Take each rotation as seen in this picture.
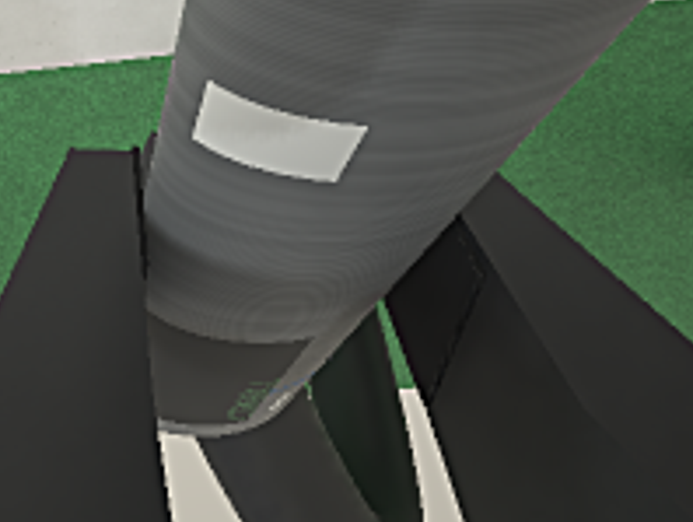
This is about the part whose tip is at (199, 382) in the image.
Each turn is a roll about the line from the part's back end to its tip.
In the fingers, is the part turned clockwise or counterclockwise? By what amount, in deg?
4° counterclockwise
